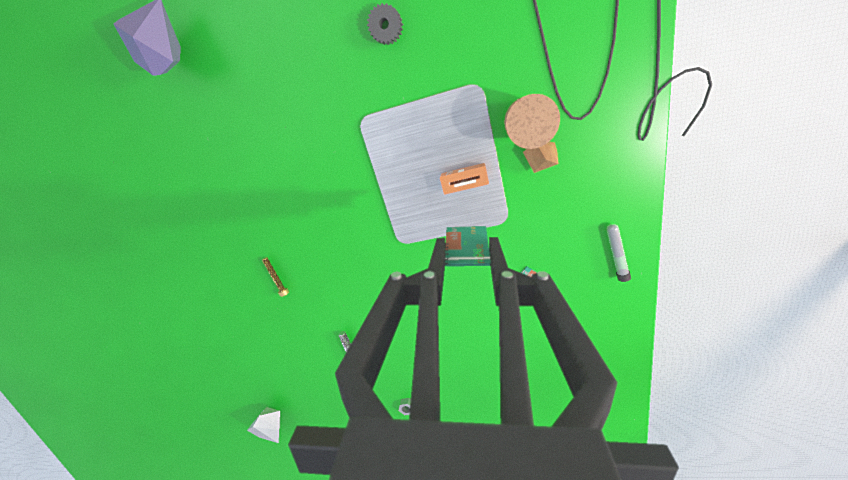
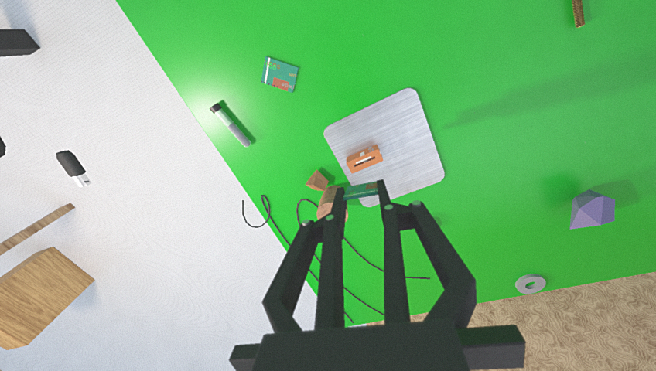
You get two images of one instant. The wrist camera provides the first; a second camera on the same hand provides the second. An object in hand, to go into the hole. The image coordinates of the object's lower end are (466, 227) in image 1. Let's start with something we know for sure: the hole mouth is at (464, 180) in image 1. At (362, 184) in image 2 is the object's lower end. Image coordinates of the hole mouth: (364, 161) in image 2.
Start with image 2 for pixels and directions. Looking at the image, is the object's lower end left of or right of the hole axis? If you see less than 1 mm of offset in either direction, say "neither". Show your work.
Leading end at (362, 184), hole at (364, 161)
Gap along the axis ≈ 67.5 mm
Pushed straight in, it lands at (360, 150)
Its miss has a component of 3.5 px left
Scale that way ≈ 0.97 px/mm
Offset = 3.5 / 0.97 = 3.6 mm
=> left
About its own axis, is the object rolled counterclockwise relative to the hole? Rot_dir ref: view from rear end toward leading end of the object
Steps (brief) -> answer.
Across its leading end, its midline runs from (348, 187) to (377, 182)
Matched to the hole, that would run from (349, 190) to (376, 179)
So it's rolled about 12° clockwise
=> no
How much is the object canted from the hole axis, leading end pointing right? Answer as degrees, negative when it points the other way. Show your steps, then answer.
Leading end at (362, 184)
30 mm back along its center line: (360, 195)
If it were straight, that would be at (364, 207)
The difference has a component of 3.1 px left
At about 1.45 px/mm, that's 3.1 / 1.45 = 2.1 mm
Its rear end leans asin(2.1 / 30) = 4° that way, so its leading end points right
=> +4
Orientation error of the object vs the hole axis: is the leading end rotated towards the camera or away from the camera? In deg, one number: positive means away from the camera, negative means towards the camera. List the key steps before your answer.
Leading end at (362, 184)
30 mm back along its center line: (360, 195)
If it were straight, that would be at (364, 207)
The difference has a component of 10.6 px towards the camera
At about 1.19 px/mm, that's 10.6 / 1.19 = 8.9 mm
Its rear end leans asin(8.9 / 30) = 17° that way, so its leading end points away from the camera
=> +17
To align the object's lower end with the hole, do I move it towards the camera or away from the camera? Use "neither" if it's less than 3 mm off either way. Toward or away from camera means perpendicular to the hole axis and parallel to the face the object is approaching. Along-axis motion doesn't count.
away
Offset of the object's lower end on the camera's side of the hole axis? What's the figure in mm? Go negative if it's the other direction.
+13.1
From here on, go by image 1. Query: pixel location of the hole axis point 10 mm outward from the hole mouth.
(464, 183)
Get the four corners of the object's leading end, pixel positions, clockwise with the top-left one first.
(446, 226), (486, 225), (485, 228), (446, 229)
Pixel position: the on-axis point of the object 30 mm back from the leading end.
(467, 262)
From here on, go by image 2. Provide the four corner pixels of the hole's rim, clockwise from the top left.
(353, 165), (374, 156), (375, 158), (354, 167)
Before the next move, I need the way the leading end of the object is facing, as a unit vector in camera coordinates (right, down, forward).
[0.17, -0.22, 0.96]
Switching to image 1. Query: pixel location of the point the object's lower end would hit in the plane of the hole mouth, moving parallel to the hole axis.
(467, 197)
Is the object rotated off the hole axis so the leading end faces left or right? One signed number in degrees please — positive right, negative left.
-3
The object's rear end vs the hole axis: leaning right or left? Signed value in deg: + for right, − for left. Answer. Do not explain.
+3
